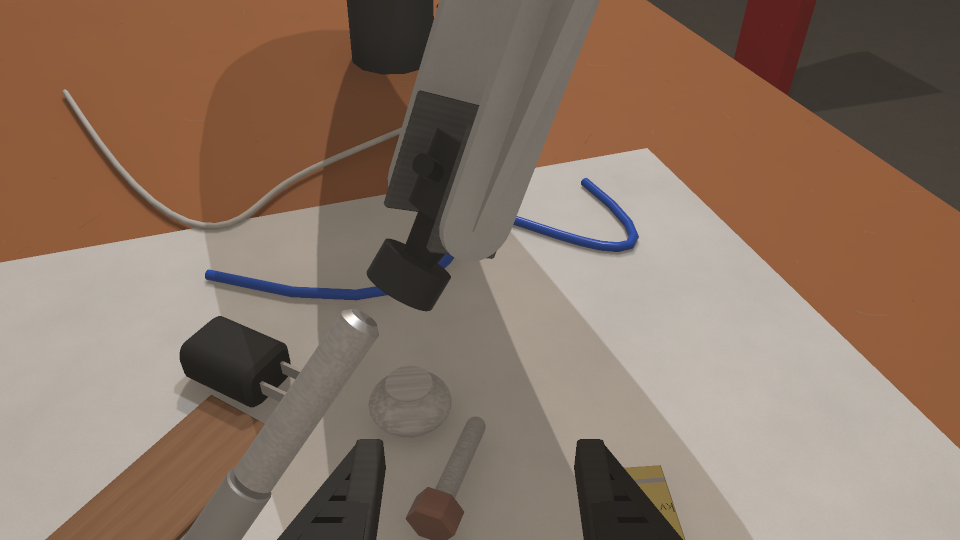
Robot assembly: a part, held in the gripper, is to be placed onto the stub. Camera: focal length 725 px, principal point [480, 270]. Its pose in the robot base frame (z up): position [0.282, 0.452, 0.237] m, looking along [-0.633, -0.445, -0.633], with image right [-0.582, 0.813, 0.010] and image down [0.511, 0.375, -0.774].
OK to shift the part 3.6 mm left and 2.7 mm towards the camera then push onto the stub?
Not yet. Swing the part's tail end 4° right, pivoting on its leading end. Then make that move, and slide it straight on.
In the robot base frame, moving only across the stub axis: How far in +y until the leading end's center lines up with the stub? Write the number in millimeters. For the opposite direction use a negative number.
-1.7
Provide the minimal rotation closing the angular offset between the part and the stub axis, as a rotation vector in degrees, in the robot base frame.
[-2, -3, -1]
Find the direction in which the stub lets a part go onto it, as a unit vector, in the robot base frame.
[0.66, -0.22, -0.72]
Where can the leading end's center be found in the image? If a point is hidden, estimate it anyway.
[399, 291]
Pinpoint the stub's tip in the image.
[364, 317]
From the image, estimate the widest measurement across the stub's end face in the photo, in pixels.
30 px
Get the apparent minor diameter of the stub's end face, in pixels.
8 px
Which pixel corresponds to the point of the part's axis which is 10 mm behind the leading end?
[417, 259]
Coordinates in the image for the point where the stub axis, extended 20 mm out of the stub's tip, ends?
[405, 257]
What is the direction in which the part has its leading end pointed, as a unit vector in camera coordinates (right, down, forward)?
[-0.52, 0.84, 0.16]
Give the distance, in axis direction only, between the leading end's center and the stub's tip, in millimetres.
10.8 mm
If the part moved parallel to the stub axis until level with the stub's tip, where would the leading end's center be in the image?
[377, 322]
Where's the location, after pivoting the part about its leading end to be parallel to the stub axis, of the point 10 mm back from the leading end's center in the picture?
[419, 261]
